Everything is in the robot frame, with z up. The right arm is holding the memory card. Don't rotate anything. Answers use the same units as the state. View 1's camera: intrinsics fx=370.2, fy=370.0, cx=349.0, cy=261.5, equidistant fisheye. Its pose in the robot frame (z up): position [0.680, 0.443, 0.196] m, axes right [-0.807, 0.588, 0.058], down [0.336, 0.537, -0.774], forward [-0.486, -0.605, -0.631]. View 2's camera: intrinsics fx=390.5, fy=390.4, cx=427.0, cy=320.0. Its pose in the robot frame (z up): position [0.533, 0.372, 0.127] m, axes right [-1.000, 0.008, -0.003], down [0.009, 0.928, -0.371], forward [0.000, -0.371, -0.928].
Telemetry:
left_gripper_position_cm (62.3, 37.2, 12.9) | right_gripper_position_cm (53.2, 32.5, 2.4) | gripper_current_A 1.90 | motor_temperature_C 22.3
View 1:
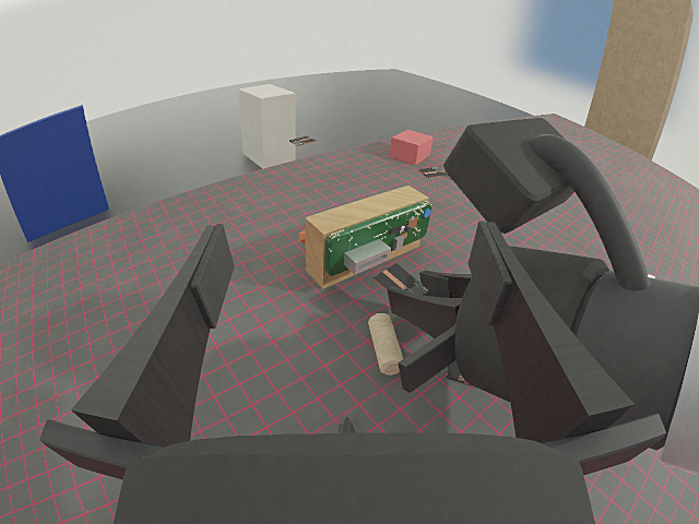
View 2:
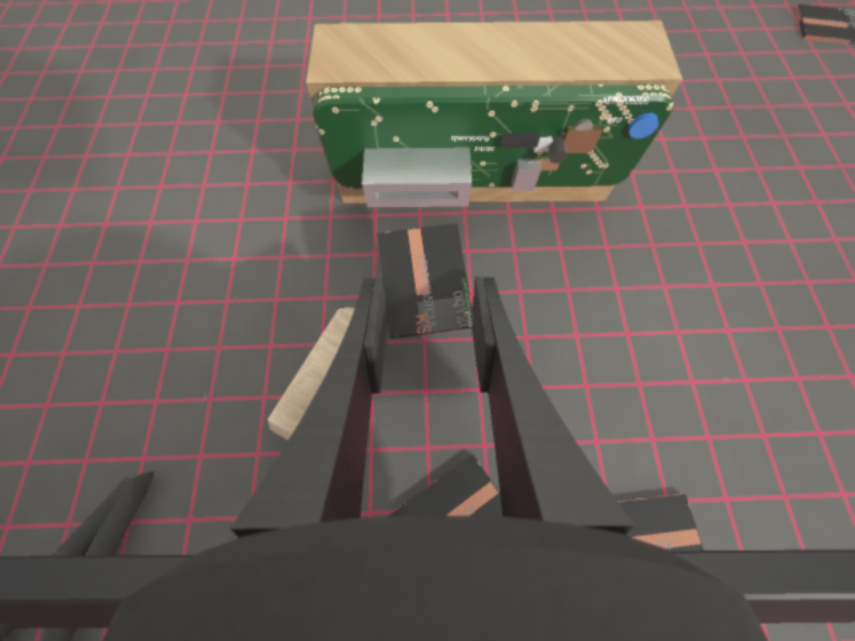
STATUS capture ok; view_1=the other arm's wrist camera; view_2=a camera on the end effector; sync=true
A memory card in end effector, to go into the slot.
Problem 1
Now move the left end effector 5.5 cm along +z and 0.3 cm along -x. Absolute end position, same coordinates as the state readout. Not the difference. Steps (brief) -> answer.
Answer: Now at (62.3, 37.2, 12.9)
Move by (-0.3, 0.0, 5.5)
x: 62.3 - 0.3 = 62.0
y: 37.2 + 0.0 = 37.2
z: 12.9 + 5.5 = 18.4
Answer: (62.0, 37.2, 18.4)
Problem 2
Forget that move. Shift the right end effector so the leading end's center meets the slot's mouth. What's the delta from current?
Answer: (0.0, -1.2, 0.0)
